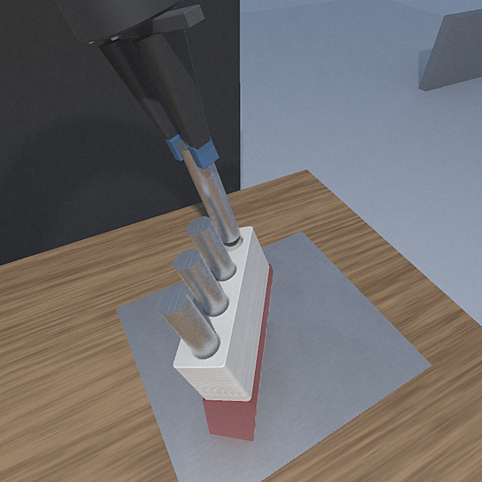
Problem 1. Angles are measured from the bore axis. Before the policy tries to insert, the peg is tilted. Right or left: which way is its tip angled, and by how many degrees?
Left, 2.8 degrees

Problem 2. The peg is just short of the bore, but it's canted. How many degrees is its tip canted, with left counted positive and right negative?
+2.8°

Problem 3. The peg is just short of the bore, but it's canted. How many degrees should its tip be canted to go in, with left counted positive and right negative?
-2.8°

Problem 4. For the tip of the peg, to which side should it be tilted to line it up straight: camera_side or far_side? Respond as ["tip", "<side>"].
["tip", "camera_side"]

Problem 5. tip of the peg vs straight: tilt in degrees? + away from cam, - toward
+7.5°

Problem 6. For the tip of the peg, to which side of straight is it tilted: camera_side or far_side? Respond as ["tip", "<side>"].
["tip", "far_side"]

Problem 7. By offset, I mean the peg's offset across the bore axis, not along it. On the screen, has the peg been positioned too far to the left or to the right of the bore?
It has been positioned too far to the right.

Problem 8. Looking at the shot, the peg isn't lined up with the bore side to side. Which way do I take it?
Left
